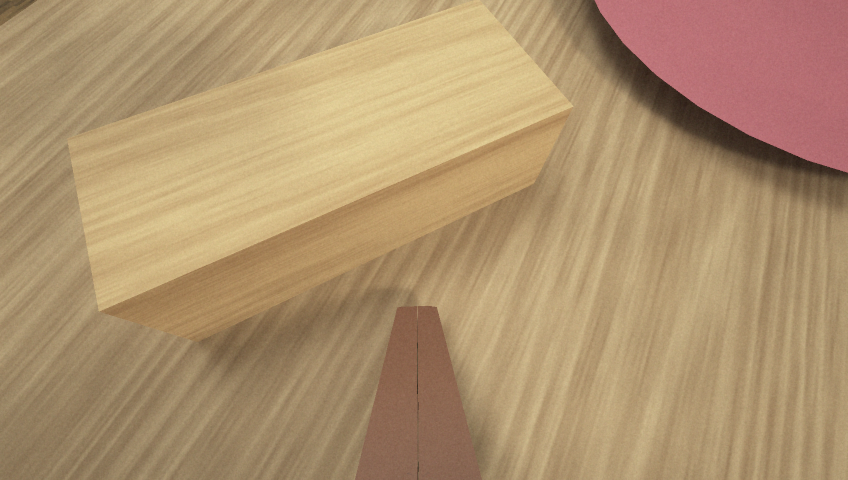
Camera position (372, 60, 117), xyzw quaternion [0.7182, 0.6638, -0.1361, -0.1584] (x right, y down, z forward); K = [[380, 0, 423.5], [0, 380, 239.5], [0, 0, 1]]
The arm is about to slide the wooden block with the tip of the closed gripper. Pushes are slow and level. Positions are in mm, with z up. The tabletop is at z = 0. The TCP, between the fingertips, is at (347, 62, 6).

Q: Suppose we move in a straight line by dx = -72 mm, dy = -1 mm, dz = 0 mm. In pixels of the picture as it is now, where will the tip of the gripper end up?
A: (401, 124)

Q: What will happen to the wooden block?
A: It slides, and turns counterclockwise by about 35° (seen from above).
